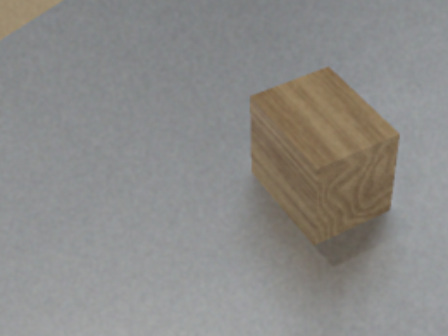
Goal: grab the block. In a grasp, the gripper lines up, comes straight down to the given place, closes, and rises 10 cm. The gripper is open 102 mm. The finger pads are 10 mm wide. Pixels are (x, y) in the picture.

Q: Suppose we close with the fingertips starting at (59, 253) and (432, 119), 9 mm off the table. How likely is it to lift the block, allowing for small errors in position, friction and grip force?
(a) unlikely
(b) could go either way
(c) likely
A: c
